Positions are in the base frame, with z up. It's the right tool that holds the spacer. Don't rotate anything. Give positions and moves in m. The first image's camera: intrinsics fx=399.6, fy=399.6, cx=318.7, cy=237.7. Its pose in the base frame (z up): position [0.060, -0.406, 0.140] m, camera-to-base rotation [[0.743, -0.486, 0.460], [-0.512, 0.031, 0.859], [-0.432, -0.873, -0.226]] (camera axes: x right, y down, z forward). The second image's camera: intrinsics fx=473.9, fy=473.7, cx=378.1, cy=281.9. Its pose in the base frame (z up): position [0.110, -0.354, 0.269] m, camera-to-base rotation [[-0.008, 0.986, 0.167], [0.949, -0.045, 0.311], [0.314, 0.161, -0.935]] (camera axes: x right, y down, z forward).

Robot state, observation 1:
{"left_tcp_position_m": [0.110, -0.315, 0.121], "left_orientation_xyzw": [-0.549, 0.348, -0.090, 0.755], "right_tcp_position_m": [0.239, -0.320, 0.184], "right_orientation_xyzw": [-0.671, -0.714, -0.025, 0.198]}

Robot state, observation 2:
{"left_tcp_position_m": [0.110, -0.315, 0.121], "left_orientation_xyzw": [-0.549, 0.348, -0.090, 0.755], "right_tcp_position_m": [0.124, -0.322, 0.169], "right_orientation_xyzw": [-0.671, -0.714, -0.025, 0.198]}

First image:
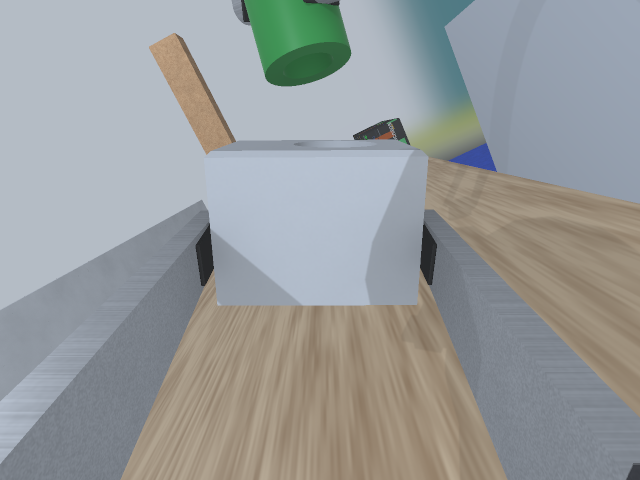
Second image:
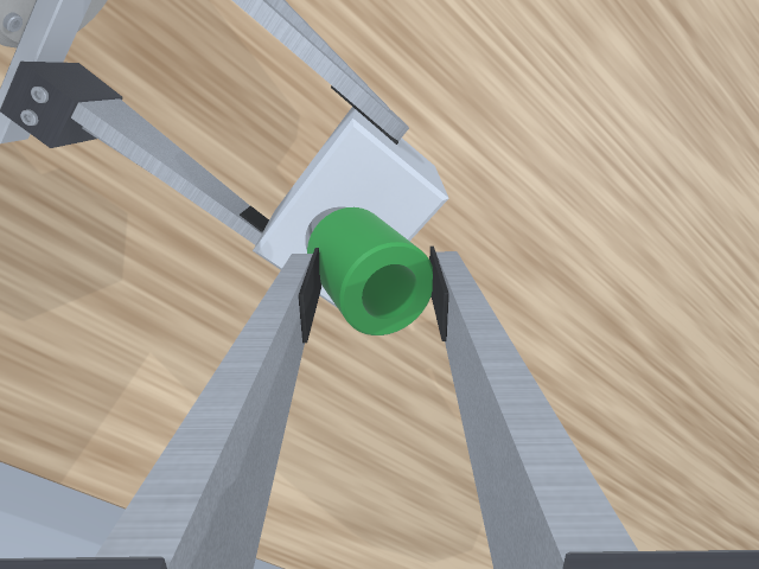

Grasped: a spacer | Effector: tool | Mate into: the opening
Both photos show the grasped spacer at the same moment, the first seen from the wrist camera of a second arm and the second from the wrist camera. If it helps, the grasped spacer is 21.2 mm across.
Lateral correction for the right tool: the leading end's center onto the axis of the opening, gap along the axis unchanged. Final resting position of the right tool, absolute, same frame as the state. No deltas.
[0.130, -0.324, 0.166]
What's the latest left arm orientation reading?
[-0.549, 0.348, -0.090, 0.755]
